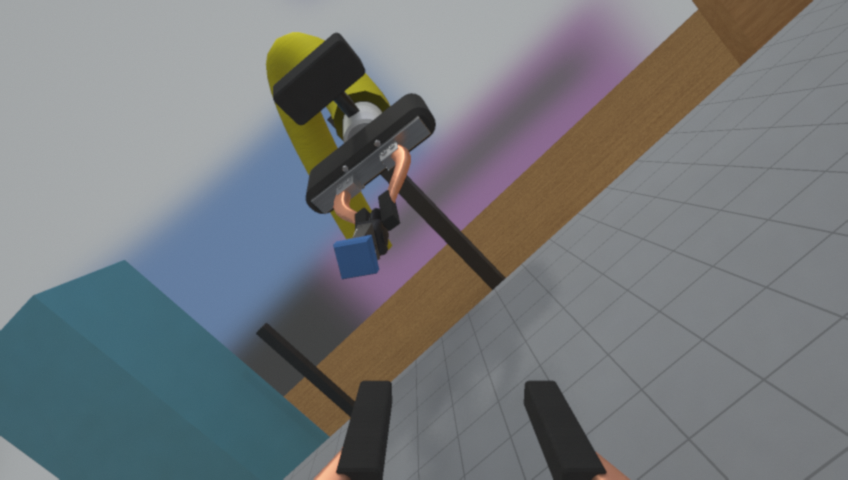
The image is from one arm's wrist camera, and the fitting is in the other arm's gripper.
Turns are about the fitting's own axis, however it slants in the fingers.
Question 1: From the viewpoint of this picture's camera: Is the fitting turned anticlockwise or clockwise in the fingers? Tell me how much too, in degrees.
25° clockwise
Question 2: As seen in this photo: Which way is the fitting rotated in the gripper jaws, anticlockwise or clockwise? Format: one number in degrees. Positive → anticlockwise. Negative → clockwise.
-25
